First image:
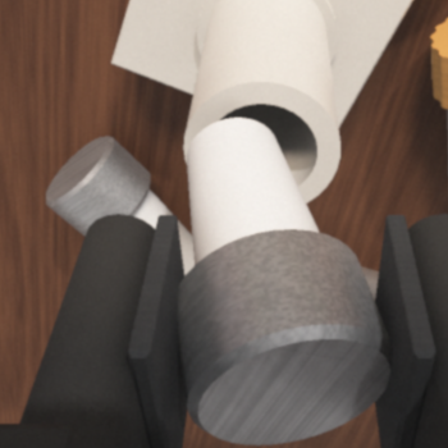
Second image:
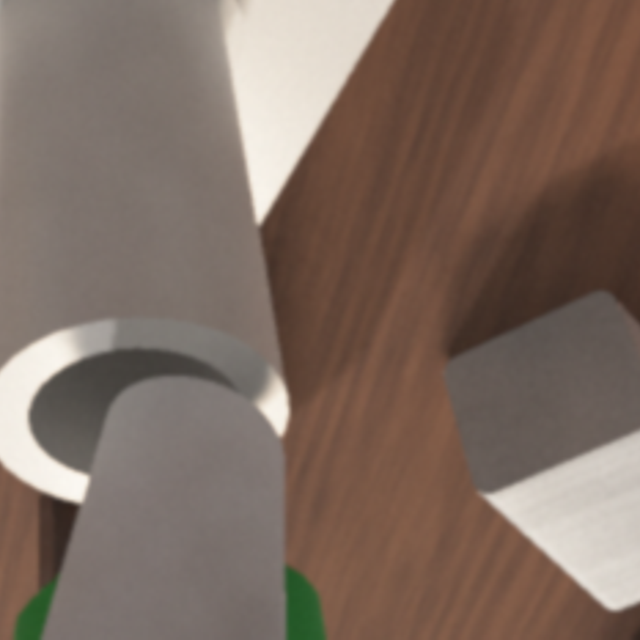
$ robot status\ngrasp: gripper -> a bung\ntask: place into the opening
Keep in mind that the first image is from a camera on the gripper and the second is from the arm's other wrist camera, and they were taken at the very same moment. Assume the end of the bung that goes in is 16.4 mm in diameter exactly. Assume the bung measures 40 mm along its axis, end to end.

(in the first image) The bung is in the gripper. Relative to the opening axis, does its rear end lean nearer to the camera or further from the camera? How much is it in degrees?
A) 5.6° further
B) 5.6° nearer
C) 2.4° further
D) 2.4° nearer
A
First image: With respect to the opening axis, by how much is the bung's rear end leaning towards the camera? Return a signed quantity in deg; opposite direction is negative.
-5.6
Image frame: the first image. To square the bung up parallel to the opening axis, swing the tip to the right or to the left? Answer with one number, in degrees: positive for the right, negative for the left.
13.1
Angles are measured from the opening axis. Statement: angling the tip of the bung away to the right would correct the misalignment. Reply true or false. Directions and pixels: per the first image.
true
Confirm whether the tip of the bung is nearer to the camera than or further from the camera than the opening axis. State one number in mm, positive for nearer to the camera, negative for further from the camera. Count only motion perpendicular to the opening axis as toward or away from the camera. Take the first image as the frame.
0.3
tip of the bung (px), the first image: (232, 155)
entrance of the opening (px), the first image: (262, 152)
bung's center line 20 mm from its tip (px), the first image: (259, 255)
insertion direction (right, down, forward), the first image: [0.00, -0.64, 0.76]
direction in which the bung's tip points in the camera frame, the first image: [-0.22, -0.71, 0.67]
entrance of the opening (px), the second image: (135, 417)
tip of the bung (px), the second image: (193, 442)
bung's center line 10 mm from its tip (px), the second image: (175, 569)
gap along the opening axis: 1.8 mm
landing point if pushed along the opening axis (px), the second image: (191, 419)
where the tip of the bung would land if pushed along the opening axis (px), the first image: (233, 148)
